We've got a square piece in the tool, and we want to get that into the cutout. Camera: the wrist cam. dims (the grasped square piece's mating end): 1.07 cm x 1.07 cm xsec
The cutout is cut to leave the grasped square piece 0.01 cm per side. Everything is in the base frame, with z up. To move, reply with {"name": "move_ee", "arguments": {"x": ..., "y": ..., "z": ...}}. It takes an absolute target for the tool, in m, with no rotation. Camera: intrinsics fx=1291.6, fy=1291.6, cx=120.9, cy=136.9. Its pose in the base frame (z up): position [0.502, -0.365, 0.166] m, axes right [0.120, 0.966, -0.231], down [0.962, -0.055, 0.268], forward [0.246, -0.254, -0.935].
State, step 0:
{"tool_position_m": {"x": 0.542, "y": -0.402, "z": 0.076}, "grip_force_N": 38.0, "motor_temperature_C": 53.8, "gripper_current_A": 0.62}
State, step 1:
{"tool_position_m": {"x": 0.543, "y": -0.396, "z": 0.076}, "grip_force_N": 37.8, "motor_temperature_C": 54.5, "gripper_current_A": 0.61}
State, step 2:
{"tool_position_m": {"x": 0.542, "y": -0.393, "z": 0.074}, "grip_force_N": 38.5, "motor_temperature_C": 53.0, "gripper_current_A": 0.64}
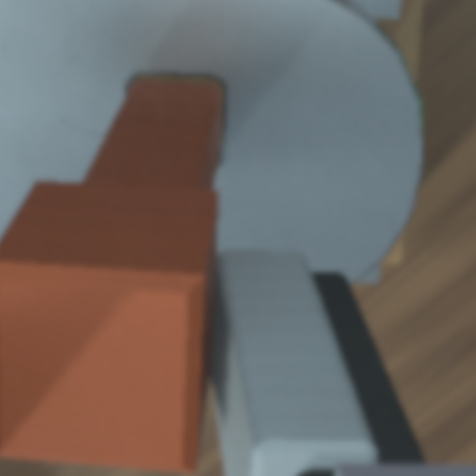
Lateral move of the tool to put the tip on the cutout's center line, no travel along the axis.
{"name": "move_ee", "arguments": {"x": 0.542, "y": -0.393, "z": 0.074}}
